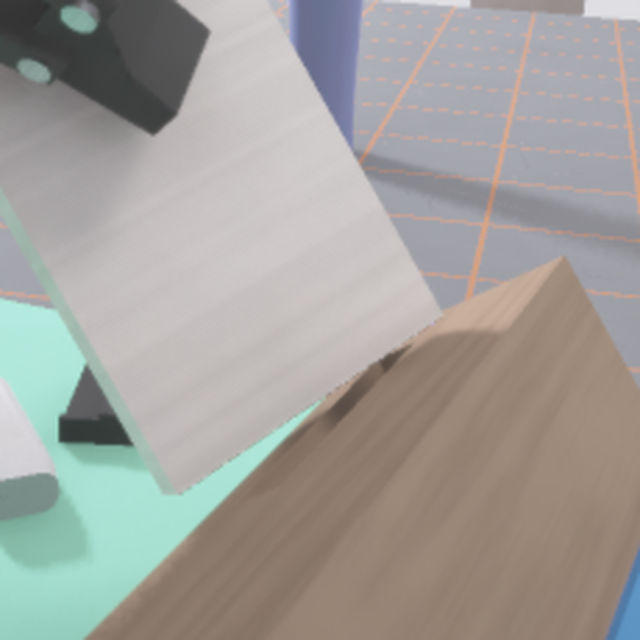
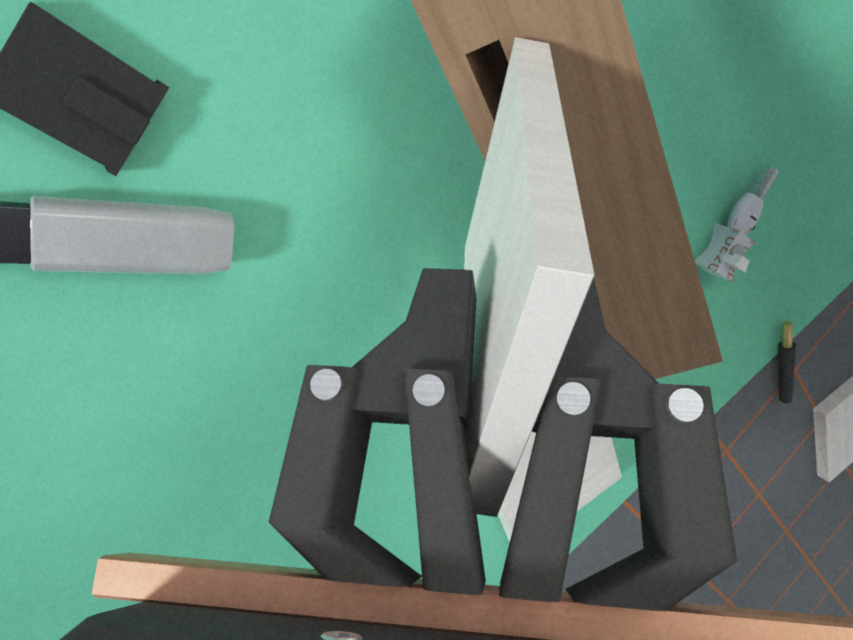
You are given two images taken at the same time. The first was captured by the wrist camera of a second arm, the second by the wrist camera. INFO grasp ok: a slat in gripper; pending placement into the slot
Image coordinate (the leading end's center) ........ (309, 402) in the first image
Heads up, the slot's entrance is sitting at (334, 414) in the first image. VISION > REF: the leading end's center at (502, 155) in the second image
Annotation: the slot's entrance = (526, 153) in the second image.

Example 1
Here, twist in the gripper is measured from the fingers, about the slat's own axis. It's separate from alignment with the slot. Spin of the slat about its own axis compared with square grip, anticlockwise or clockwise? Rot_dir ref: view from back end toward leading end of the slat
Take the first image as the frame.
Clockwise
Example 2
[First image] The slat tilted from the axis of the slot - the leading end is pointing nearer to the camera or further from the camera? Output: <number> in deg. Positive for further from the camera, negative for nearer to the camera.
0
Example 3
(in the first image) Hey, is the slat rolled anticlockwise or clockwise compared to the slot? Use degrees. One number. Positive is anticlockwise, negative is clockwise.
-35
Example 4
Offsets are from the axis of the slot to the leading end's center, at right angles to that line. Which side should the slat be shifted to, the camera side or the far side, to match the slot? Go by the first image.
The camera side, 5 mm.
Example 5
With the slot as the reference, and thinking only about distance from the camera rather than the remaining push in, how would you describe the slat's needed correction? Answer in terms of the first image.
Closer to the camera
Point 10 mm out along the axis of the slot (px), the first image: (300, 354)
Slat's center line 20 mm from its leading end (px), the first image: (242, 284)
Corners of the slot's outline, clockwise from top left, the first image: (377, 359), (414, 342), (279, 486), (236, 504)
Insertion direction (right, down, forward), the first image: [0.49, 0.87, 0.05]
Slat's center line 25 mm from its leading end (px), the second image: (505, 218)
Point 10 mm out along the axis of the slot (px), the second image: (528, 175)
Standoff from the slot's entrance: 3 mm
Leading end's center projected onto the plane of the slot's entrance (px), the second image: (502, 149)
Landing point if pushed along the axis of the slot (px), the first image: (318, 417)
